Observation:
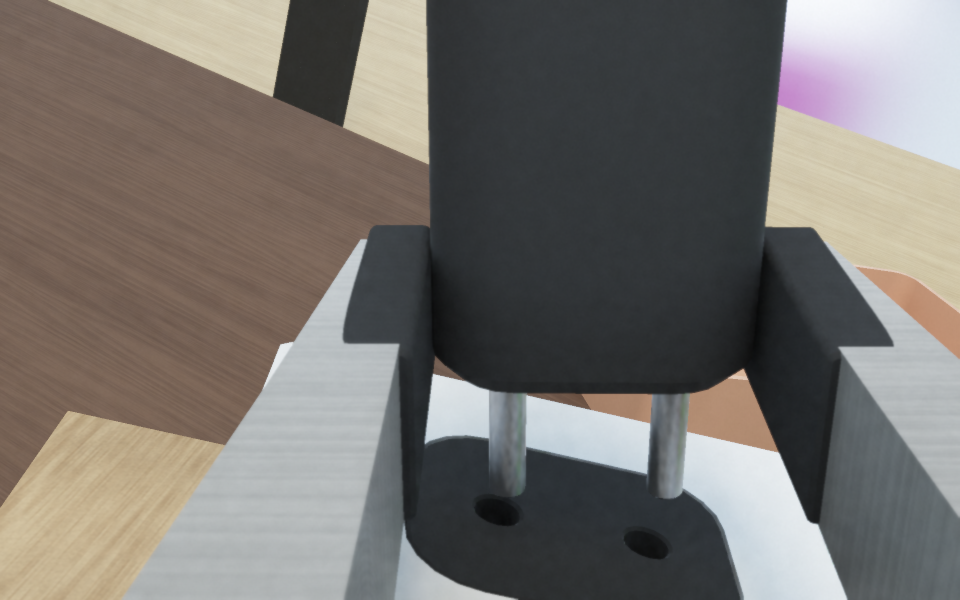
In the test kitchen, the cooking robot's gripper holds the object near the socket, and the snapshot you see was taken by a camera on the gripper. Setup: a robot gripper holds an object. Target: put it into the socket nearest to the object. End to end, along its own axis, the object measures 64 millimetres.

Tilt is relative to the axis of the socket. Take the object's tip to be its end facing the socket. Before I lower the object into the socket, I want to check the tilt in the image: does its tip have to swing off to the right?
No
